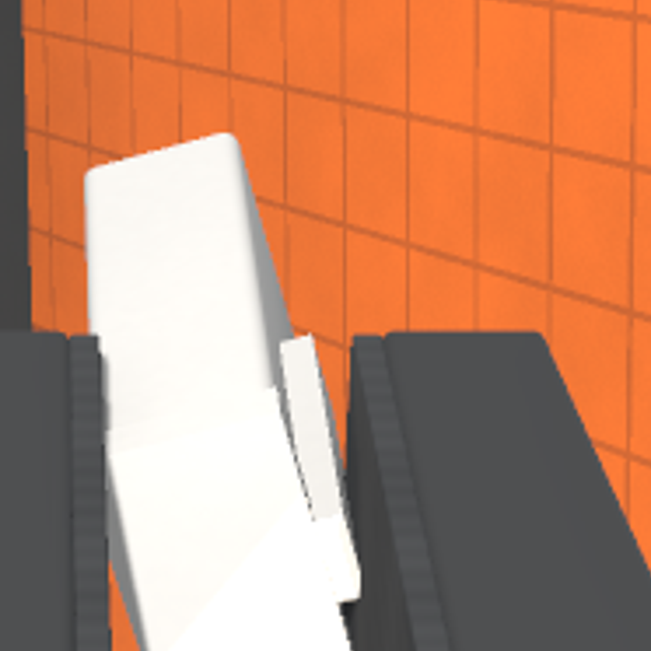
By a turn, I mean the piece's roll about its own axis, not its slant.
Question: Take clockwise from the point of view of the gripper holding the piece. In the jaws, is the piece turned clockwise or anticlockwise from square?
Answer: anticlockwise
